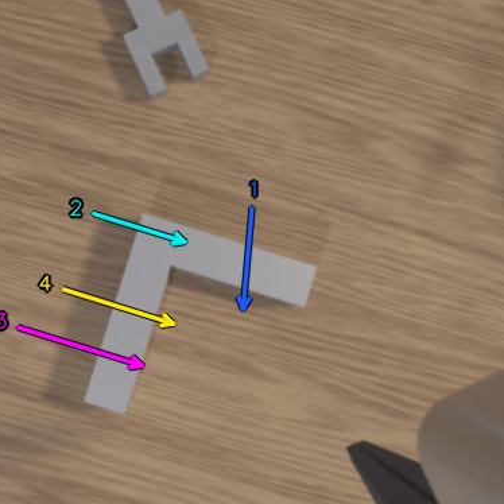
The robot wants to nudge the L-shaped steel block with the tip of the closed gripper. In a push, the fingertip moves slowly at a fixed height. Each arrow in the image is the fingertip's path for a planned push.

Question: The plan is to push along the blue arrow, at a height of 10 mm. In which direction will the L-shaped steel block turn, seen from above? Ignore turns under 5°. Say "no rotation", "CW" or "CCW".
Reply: CW
